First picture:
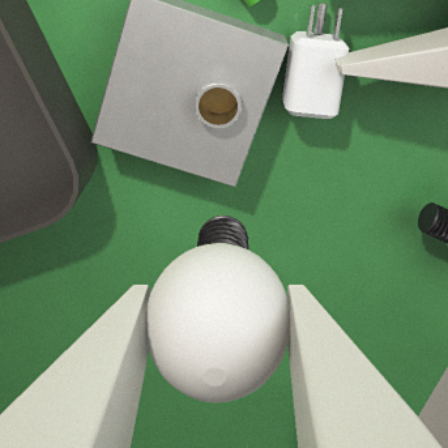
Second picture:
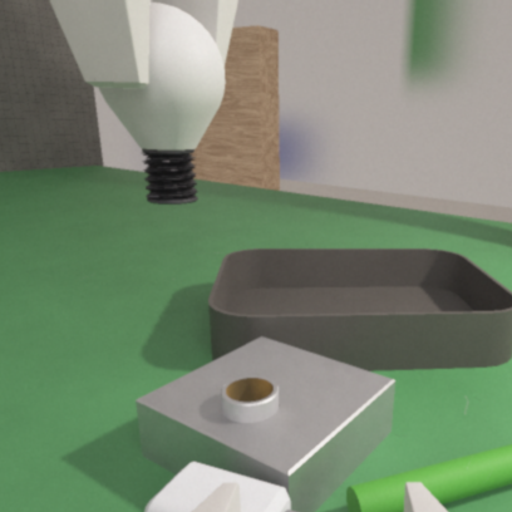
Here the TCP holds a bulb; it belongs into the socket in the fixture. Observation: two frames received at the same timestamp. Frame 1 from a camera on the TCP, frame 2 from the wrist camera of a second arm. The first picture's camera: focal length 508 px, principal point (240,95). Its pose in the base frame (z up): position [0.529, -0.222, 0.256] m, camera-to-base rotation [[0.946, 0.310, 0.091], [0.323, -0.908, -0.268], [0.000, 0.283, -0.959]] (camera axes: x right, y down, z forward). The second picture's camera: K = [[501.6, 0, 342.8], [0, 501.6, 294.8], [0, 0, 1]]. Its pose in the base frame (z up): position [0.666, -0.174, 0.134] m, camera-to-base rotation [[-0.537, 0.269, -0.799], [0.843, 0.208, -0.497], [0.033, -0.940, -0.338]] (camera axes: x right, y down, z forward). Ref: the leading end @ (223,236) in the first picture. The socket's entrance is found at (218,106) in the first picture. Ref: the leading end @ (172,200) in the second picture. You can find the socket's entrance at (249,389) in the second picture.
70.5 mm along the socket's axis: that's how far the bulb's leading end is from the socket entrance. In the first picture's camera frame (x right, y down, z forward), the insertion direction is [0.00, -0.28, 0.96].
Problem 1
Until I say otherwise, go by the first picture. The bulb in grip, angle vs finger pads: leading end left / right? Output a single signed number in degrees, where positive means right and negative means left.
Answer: 0
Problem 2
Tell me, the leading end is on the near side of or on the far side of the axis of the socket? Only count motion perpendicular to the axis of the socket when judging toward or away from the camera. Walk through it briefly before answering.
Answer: The first picture: leading end at (223,236), socket at (218,106)
The second picture: leading end at (172,200), socket at (249,389)
Let g be the gap along the axis, d the offset away from the first picture's camera, and s the offset to the right in the first picture
s ≈ 6.7 mm
In the first picture it looks 43.1 mm out along the axis: 0.31 g + 0.95 d - 0.04 s = 43.1
In the second picture it looks 63.8 mm out along the axis: 0.86 g + 0.25 d - 0.44 s = 63.8
Solving: g = 71.1 mm, d = 22.5 mm
=> Far side
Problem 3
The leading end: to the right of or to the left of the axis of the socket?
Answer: Right
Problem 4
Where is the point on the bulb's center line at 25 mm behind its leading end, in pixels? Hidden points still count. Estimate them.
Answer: (220,284)
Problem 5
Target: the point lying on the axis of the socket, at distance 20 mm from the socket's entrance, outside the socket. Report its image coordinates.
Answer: (216,121)
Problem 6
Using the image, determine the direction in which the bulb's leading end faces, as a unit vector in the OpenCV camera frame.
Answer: [0.00, -0.29, 0.96]
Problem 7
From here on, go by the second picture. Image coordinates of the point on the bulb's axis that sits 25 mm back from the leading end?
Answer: (166,121)
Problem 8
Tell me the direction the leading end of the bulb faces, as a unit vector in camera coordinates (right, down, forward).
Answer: [-0.03, 0.94, 0.33]
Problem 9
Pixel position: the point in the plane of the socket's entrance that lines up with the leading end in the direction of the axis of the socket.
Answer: (188,385)
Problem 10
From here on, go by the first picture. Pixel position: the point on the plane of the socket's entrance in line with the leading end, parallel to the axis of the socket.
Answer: (228,154)
